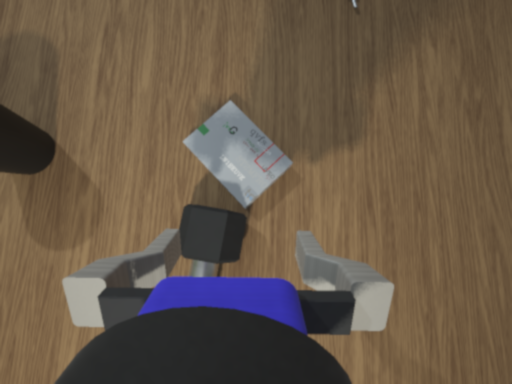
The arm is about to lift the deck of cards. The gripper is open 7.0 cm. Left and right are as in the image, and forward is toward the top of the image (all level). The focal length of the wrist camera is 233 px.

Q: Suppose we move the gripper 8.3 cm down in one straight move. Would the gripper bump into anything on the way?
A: Yes
